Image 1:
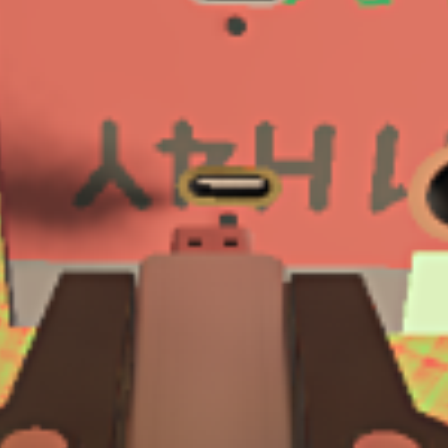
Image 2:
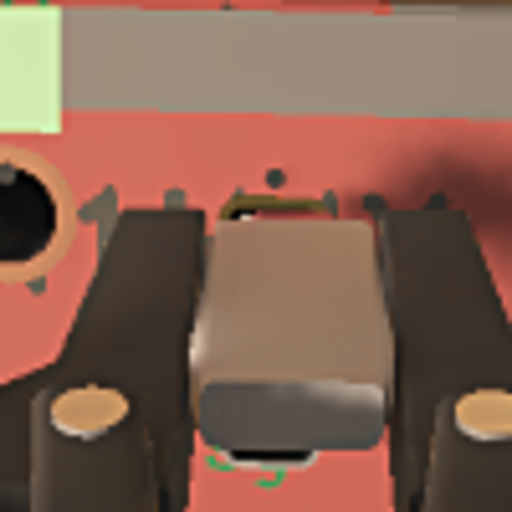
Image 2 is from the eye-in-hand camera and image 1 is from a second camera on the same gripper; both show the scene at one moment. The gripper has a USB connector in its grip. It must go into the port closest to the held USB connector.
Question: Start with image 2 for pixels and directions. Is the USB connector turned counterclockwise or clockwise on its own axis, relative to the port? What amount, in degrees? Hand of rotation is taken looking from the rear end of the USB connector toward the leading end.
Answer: 1 degree counterclockwise

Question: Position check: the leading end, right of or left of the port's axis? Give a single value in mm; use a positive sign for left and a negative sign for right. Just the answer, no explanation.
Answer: -2

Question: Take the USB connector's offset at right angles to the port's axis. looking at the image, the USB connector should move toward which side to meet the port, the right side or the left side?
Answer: the left side

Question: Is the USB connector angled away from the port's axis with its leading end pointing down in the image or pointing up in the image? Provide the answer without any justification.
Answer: up

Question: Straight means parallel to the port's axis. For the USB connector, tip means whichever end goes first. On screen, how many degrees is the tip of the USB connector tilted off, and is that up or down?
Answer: 3°, up

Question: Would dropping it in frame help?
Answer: Yes

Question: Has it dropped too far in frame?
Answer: No
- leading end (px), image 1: x=212, y=235
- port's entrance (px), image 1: x=229, y=186
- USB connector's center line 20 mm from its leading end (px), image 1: x=211, y=361
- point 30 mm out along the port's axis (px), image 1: x=232, y=383
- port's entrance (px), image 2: x=274, y=222
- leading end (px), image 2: x=293, y=225
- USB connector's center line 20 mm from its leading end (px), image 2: x=292, y=301
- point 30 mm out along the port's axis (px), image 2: x=267, y=320
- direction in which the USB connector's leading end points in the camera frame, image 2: [-0.01, -0.29, 0.96]
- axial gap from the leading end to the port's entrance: 7 mm
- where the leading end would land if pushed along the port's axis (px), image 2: x=293, y=207
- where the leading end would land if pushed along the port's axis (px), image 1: x=212, y=197
